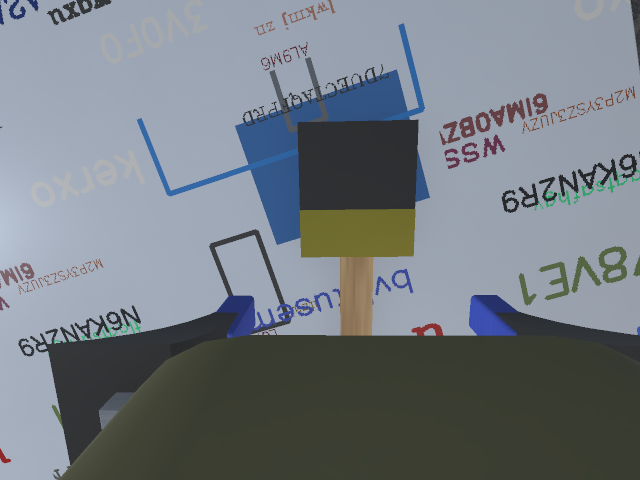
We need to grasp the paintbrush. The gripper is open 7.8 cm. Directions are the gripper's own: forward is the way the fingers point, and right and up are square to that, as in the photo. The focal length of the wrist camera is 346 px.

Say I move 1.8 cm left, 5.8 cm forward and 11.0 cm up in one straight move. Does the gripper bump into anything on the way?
No.

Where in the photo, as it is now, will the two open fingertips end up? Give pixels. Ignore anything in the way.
[232, 41] and [399, 36]

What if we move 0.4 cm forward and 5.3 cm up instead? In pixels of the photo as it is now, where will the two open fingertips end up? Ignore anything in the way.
[249, 166] and [476, 162]

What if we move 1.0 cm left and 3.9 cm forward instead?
[251, 278] and [415, 277]

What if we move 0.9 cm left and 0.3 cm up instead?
[230, 304] and [443, 303]

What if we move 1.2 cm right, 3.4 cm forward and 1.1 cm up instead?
[295, 258] and [468, 257]
